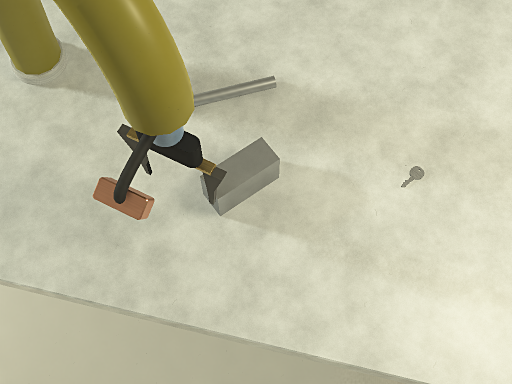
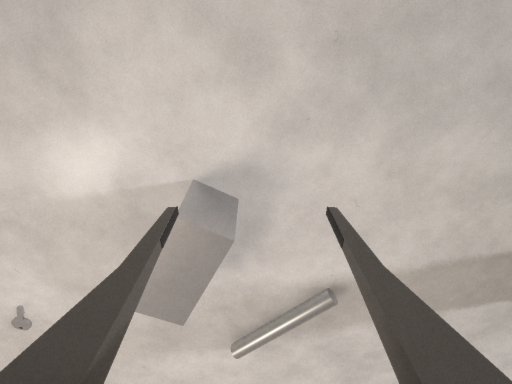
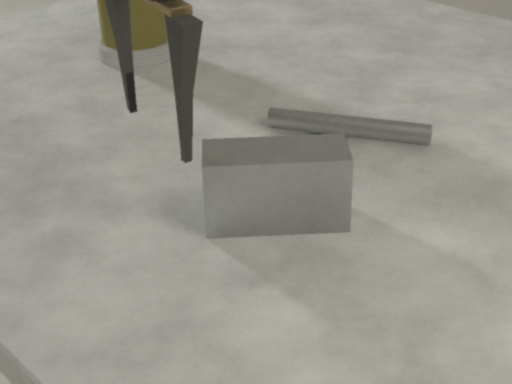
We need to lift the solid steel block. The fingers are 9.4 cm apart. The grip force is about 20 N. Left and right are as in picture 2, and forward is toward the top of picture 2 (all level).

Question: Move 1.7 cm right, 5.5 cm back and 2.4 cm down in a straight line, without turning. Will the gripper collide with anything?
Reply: Yes.
